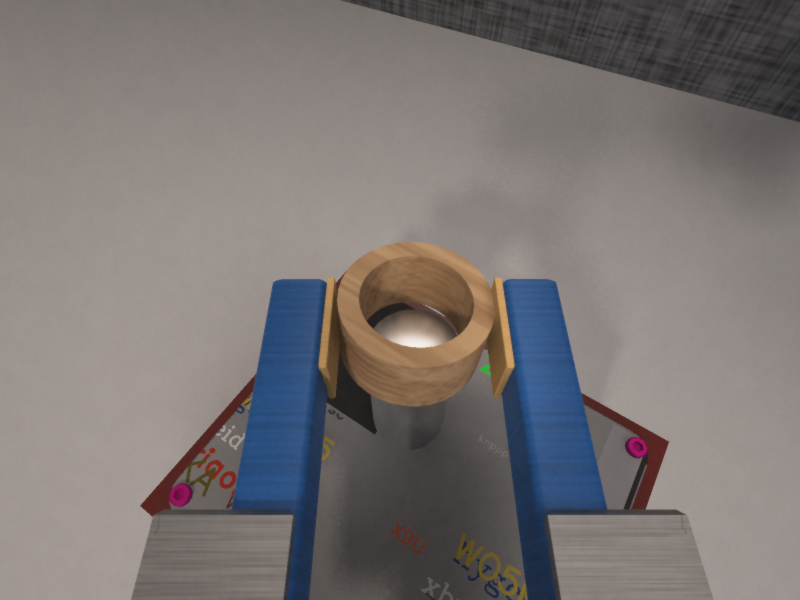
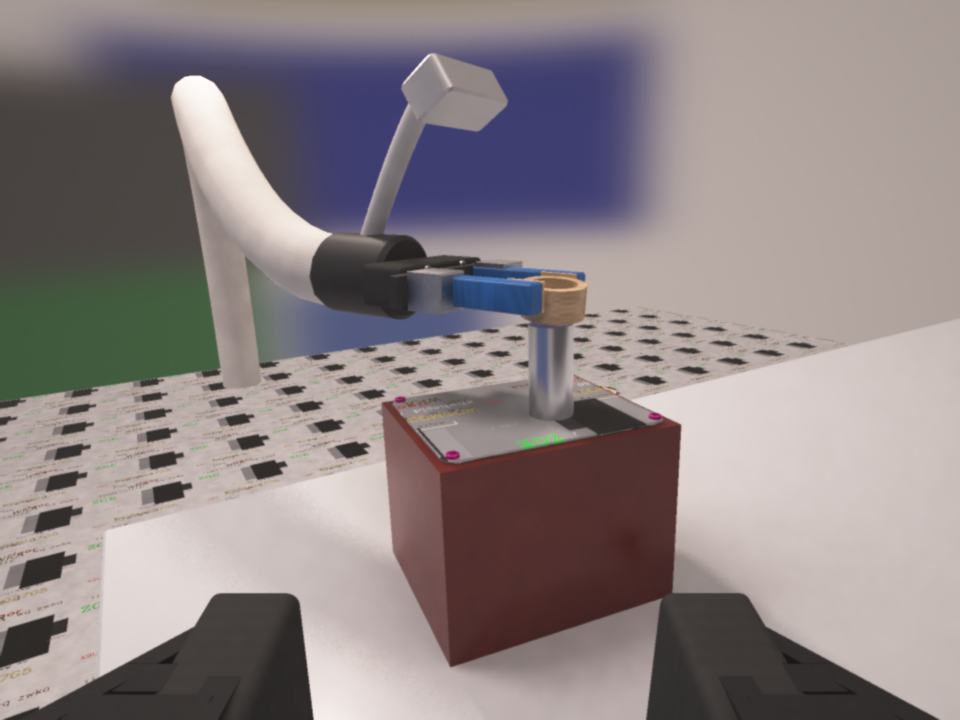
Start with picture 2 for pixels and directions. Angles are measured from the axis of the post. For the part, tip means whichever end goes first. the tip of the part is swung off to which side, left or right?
left

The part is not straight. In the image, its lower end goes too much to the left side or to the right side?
left

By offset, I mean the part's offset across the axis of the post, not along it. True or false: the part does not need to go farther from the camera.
True

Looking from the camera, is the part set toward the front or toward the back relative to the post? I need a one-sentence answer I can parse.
It is set toward the back.

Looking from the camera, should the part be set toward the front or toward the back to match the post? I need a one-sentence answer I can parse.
It should be set toward the front.

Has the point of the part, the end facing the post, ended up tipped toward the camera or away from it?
Away from it

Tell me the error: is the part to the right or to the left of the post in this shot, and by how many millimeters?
To the right, 0.7 millimeters
